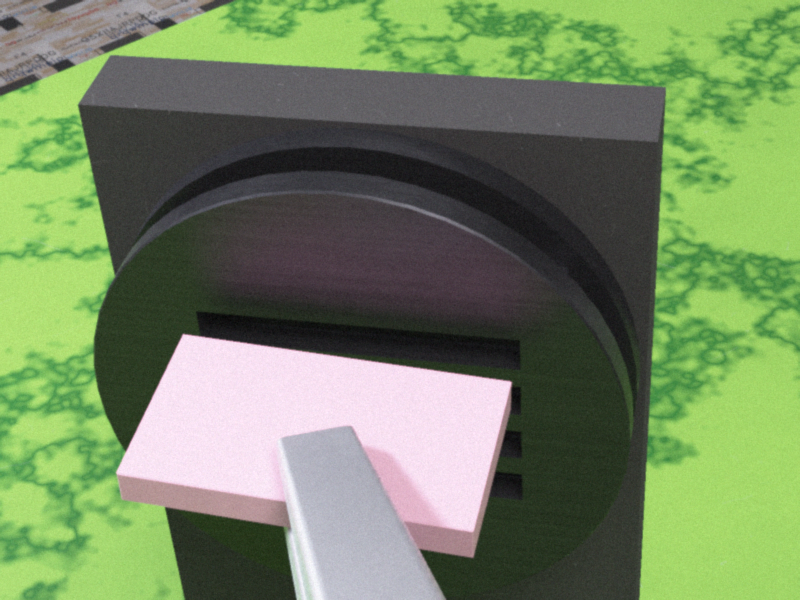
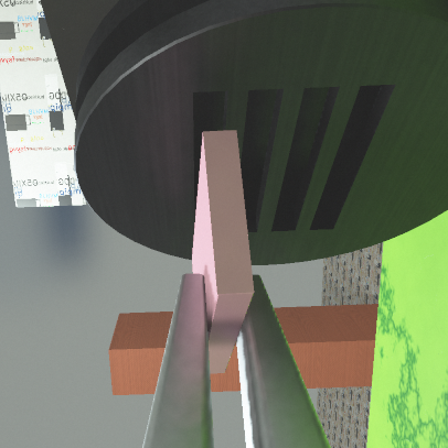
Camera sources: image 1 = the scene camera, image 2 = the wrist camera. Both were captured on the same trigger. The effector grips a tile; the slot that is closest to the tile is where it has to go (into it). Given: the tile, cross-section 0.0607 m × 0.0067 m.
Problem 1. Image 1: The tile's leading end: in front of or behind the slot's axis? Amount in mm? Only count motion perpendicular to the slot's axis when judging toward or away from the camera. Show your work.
Image 1: leading end at (345, 370), slot at (356, 340)
Image 2: leading end at (209, 206), slot at (208, 176)
Let g be the gap along the axis, d the offset away from image 1's camera, and s the offset to the right in image 1
s ≈ 0.0 mm
In image 1 it looks 5.8 mm out along the axis: 0.68 g + 0.73 d = 5.8
In image 2 it looks 0.0 mm across the axis (right is positive): 0.93 d + 0.36 s = 0.0
Solving: g = 8.5 mm, d = 0.0 mm
Answer: 0.0 mm
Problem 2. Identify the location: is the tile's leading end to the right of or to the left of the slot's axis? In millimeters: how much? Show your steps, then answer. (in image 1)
Leading end at (345, 370), slot at (356, 340)
Gap along the axis ≈ 8.5 mm
Pushed straight in, it lands at (356, 340)
Its miss has a component of 0.1 px to the left
Scale that way ≈ 5.42 px/mm
Offset = 0.1 / 5.42 = 0.0 mm
Answer: 0.0 mm
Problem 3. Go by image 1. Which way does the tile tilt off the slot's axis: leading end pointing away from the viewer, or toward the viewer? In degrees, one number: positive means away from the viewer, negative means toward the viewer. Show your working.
If it were straight, the tile would be seen about 44° from end-on
It's seen about 46° from end-on
Its tail end leans 46 - 44 = 2° away from the viewer, so its leading end points toward the viewer
Answer: -2
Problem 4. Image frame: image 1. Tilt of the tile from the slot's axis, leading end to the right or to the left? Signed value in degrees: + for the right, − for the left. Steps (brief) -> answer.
Leading end at (345, 370)
10 mm back along its center line: (331, 409)
If it were straight, that would be at (332, 407)
The difference has a component of 0.6 px to the left
At about 5.68 px/mm, that's 0.6 / 5.68 = 0.1 mm
Its tail end leans asin(0.1 / 10) = 1° that way, so its leading end points to the right
Answer: +1
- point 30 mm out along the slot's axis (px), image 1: (316, 453)
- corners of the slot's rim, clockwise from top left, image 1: (195, 311), (520, 340), (520, 370), (201, 340)
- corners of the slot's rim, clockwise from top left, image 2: (192, 92), (228, 91), (218, 233), (194, 234)
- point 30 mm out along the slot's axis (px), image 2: (213, 286)
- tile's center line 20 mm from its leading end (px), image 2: (216, 281)
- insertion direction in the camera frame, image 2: [-0.03, -0.94, 0.33]
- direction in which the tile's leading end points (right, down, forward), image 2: [-0.07, -0.95, 0.30]
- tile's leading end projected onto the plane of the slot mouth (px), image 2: (208, 176)
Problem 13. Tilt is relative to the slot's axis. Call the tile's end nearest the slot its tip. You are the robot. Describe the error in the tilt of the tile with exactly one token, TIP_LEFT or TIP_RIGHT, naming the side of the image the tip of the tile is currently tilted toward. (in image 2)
TIP_LEFT
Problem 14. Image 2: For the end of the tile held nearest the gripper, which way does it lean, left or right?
right
